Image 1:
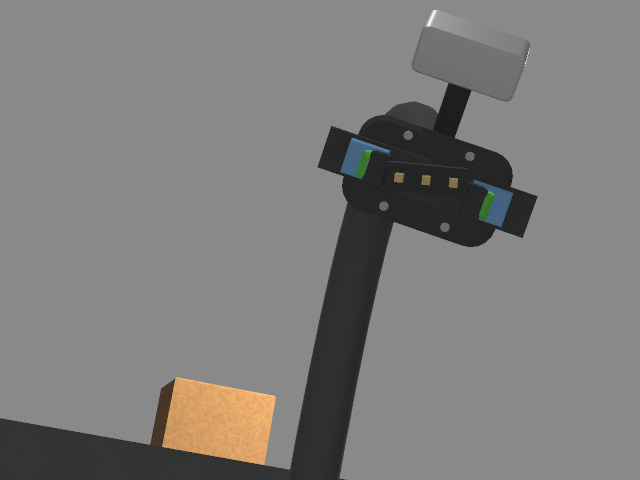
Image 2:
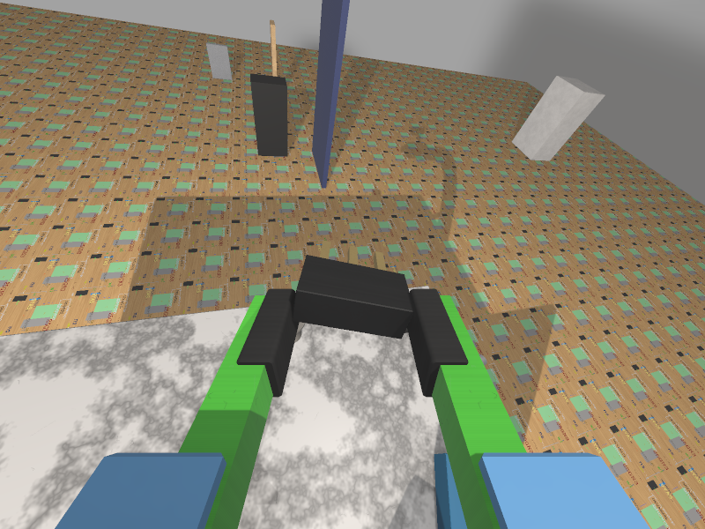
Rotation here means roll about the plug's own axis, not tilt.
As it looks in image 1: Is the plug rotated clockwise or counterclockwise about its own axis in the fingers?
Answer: counterclockwise
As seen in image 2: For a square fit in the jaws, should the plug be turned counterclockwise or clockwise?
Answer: counterclockwise
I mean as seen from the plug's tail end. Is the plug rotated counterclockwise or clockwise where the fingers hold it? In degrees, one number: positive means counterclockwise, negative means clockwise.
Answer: -13
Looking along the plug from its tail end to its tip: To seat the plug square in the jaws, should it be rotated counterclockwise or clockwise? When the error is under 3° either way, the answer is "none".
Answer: counterclockwise
